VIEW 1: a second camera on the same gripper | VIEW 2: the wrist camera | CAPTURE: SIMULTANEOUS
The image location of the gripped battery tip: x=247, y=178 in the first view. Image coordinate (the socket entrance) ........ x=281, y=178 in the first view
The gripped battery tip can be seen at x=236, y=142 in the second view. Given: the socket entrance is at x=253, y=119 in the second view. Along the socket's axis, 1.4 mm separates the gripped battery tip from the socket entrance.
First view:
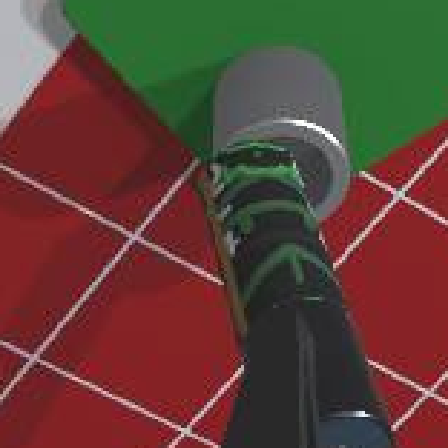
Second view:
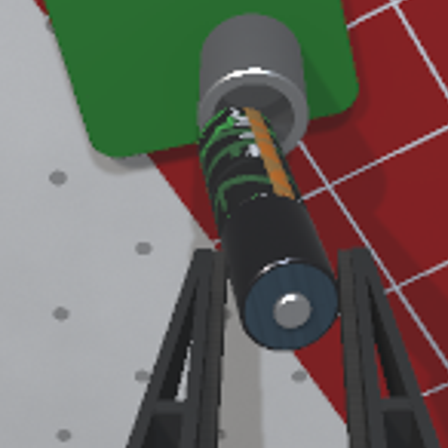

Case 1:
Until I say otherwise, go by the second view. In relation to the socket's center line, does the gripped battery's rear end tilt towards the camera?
yes
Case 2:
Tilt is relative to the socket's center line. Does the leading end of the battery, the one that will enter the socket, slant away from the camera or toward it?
away
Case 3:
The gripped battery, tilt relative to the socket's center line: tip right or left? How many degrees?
left, 8°
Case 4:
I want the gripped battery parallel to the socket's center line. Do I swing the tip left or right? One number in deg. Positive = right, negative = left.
8
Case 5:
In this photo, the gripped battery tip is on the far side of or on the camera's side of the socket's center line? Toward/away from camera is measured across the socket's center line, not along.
far side
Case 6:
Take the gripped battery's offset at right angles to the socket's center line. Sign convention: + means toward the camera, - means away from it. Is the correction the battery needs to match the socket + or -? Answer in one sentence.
The correction is +.
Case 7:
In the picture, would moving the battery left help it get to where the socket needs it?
No
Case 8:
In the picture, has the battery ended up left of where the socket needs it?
Yes
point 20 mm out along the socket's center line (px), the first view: x=286, y=267
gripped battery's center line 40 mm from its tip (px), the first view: x=313, y=392
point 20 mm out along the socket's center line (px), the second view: x=256, y=187
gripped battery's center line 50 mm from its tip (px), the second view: x=291, y=307
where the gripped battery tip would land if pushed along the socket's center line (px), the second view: x=236, y=138
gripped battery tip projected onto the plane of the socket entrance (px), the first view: x=247, y=172
